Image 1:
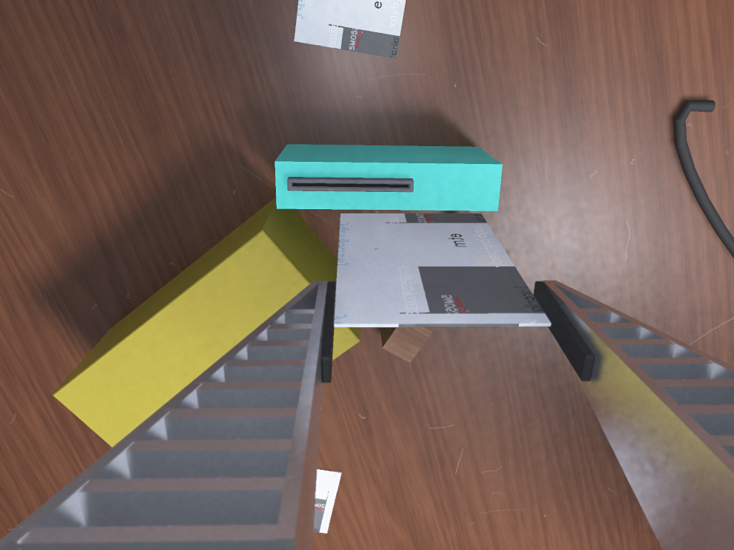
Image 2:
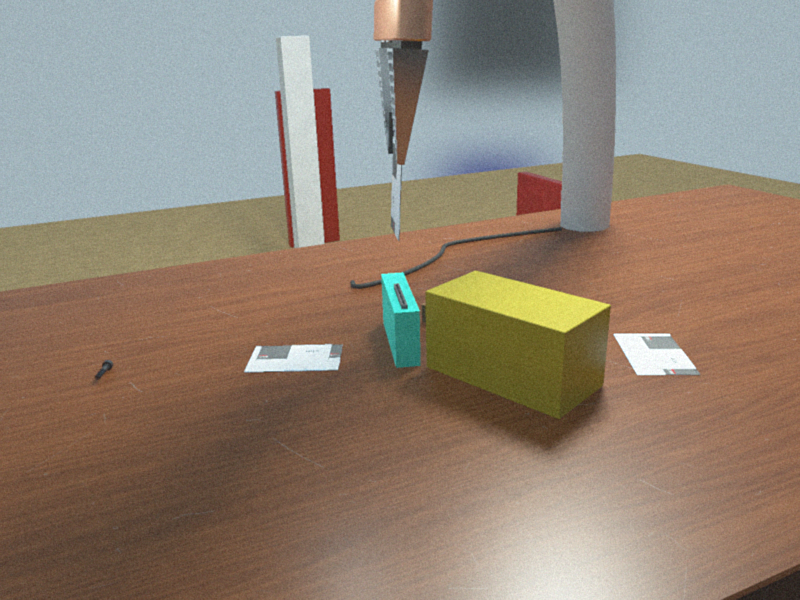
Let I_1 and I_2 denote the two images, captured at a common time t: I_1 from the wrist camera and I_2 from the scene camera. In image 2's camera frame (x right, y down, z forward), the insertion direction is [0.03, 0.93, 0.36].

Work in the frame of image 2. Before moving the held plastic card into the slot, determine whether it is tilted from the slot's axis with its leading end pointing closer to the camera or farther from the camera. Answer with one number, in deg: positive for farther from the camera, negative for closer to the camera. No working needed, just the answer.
-1
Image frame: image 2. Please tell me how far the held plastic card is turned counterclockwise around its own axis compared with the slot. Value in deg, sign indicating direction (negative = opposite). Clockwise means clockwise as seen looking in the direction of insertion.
+1
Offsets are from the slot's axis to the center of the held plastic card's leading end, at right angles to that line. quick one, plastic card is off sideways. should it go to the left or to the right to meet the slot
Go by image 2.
to the right
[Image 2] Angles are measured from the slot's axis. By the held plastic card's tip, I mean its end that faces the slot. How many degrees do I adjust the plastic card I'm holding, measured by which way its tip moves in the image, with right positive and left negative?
4°
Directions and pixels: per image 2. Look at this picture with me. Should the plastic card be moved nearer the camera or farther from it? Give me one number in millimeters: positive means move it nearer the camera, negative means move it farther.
+23.1 mm
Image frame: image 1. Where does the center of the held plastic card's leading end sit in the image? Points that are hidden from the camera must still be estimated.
(411, 214)
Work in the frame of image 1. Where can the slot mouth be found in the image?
(350, 185)
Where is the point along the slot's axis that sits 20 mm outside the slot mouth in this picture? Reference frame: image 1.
(350, 195)
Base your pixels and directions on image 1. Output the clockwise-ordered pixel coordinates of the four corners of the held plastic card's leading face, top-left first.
(344, 213), (477, 213), (477, 215), (344, 215)
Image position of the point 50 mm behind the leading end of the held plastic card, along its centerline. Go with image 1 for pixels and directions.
(426, 267)
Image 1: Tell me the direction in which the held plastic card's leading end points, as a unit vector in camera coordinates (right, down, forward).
[-0.02, -0.40, 0.92]
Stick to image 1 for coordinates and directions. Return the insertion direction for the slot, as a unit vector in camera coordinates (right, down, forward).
[-0.02, -0.34, 0.94]
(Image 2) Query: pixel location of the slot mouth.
(400, 293)
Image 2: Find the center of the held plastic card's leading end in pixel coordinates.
(394, 233)
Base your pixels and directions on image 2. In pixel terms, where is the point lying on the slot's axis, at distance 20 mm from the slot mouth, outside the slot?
(399, 273)
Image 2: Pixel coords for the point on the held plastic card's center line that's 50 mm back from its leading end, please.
(396, 180)
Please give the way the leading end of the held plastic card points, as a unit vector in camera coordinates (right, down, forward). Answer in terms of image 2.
[-0.03, 0.93, 0.35]
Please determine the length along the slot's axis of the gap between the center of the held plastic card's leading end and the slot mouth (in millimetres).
51.8 mm
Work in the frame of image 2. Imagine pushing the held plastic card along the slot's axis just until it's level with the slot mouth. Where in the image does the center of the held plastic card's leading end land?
(396, 285)
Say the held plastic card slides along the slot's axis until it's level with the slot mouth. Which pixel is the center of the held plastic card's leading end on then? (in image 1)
(400, 185)
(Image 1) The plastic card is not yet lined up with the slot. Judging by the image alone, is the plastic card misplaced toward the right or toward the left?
Toward the right
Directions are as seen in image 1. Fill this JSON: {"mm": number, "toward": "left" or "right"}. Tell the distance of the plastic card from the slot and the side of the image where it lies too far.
{"mm": 23.3, "toward": "right"}
